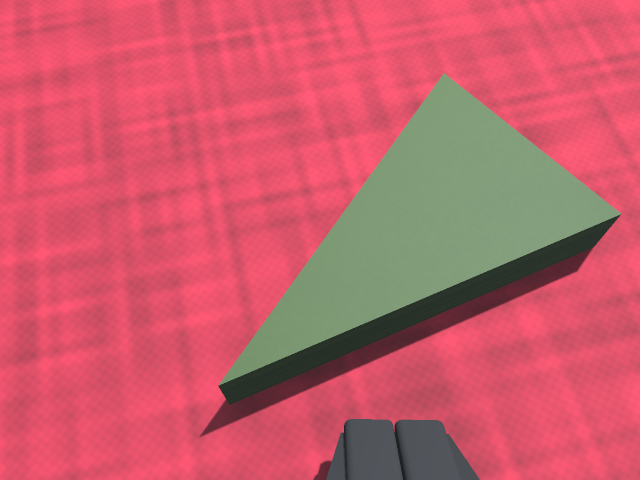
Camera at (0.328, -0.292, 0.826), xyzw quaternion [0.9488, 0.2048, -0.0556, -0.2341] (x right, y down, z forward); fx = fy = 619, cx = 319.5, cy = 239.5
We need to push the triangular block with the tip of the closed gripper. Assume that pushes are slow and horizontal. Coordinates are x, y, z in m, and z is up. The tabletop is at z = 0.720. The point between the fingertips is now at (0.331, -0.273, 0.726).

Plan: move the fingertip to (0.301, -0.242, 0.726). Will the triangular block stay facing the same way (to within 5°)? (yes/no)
no

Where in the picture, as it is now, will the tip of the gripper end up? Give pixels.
(300, 222)

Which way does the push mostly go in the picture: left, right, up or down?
up

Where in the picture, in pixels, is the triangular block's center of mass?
(431, 227)

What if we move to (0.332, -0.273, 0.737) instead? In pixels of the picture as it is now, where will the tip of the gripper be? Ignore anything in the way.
(408, 446)

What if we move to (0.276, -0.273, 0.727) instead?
(94, 315)
